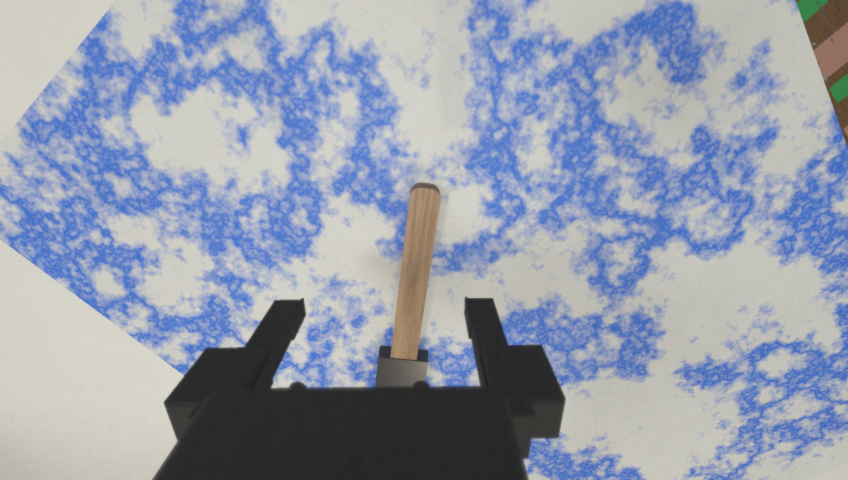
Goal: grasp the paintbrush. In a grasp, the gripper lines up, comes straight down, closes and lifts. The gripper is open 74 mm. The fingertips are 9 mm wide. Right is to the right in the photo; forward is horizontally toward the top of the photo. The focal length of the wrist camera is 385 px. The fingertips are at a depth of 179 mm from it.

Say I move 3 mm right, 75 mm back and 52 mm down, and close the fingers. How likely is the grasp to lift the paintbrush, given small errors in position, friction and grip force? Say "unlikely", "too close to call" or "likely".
unlikely

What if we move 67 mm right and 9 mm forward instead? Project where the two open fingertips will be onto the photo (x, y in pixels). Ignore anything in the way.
[450, 288] and [612, 287]
